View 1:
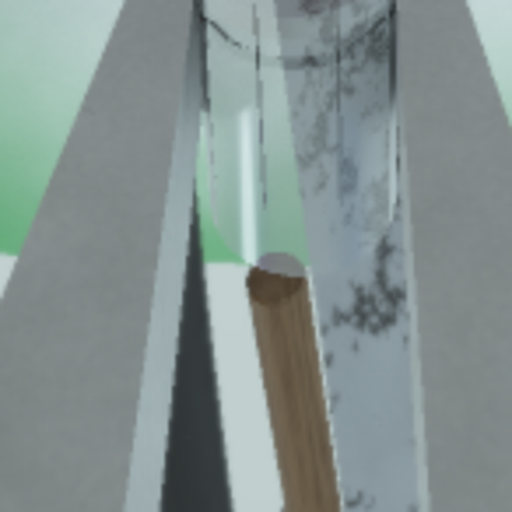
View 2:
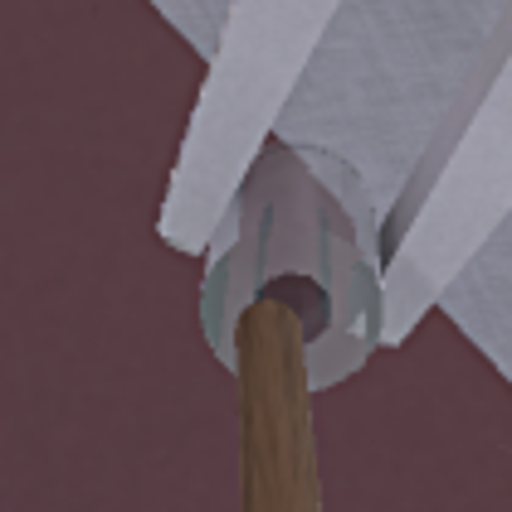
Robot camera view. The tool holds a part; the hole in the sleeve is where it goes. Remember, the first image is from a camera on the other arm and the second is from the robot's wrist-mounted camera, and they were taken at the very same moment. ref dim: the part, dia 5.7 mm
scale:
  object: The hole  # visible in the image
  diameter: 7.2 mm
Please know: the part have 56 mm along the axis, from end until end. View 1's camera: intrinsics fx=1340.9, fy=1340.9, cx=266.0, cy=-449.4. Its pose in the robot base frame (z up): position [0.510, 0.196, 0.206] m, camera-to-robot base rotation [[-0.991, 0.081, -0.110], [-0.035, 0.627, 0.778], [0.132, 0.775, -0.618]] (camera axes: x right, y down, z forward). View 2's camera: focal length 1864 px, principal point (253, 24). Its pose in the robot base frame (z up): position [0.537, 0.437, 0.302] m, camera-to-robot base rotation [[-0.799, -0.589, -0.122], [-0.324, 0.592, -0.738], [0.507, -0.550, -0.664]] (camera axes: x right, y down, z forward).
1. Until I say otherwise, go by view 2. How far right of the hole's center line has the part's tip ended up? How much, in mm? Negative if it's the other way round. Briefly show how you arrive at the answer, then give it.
Tip at (267, 328), hole at (292, 309)
Gap along the axis ≈ 8.9 mm
Pushed straight in, it lands at (270, 289)
Its miss has a component of 22.8 px left
Scale that way ≈ 11.03 px/mm
Offset = 22.8 / 11.03 = 2.1 mm
So: -2.1

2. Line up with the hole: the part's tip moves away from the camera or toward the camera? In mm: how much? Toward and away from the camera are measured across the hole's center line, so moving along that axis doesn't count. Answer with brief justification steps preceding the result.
View 2: tip at (267, 328), hole at (292, 309)
View 1: tip at (276, 276), hole at (302, 196)
Let g be the gap along the axis, d the offset away from view 2's camera, and s the offset to the right in view 2
s ≈ -2.1 mm
In view 2 it looks 1.7 mm out along the axis: 0.39 g + 0.92 d + 0.01 s = 1.7
In view 1 it looks 6.6 mm out along the axis: 0.68 g - 0.65 d + 0.34 s = 6.6
Solving: g = 8.9 mm, d = -1.9 mm
So: Away, 1.9 mm

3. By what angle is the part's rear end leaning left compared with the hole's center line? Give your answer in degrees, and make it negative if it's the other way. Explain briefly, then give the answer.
Tip at (267, 328)
20 mm back along its center line: (276, 448)
If it were straight, that would be at (262, 433)
The difference has a component of 15.1 px right
At about 13.23 px/mm, that's 15.1 / 13.23 = 1.1 mm
Its rear end leans asin(1.1 / 20) = 3° that way, so its tip points left
So: -3

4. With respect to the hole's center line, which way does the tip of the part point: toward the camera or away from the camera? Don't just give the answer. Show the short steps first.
Tip at (267, 328)
20 mm back along its center line: (276, 448)
If it were straight, that would be at (262, 433)
The difference has a component of 15.2 px away from the camera
At about 12.01 px/mm, that's 15.2 / 12.01 = 1.3 mm
Its rear end leans asin(1.3 / 20) = 4° that way, so its tip points toward the camera
So: Toward
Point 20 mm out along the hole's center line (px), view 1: (308, 353)
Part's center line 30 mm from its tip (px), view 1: (309, 483)
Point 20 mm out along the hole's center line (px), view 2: (289, 406)
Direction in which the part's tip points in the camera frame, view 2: [-0.03, -0.30, 0.95]
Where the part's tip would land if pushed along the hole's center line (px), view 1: (272, 204)
